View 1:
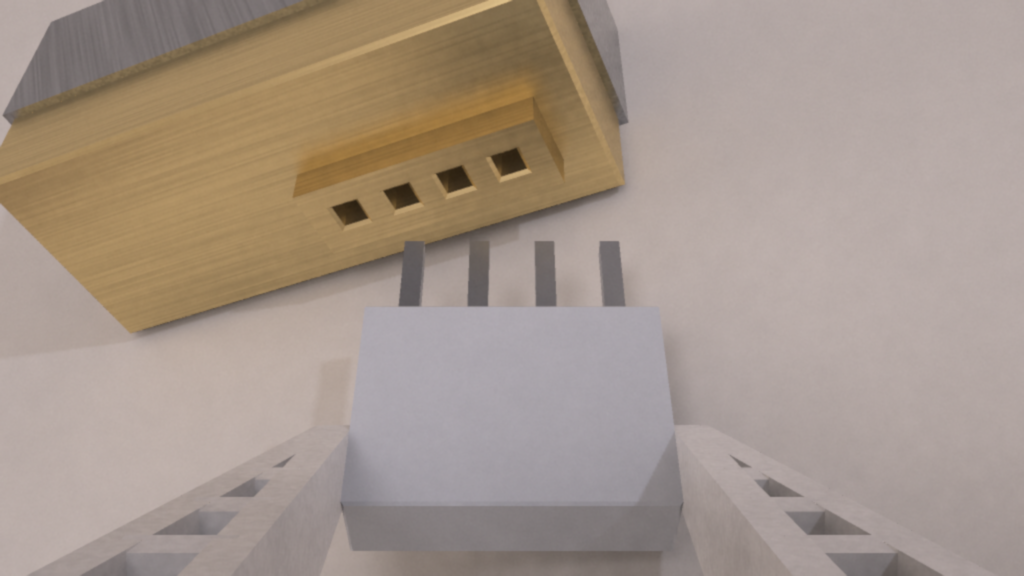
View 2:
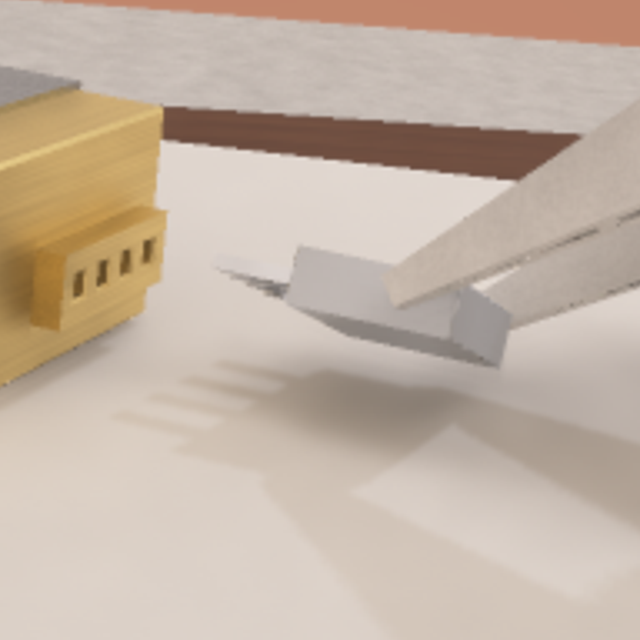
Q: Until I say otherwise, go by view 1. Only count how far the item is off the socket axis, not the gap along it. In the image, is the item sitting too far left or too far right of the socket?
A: Right

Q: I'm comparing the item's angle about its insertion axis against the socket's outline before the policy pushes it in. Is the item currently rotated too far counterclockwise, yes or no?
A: No.

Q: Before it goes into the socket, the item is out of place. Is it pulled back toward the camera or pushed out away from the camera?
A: Pulled back
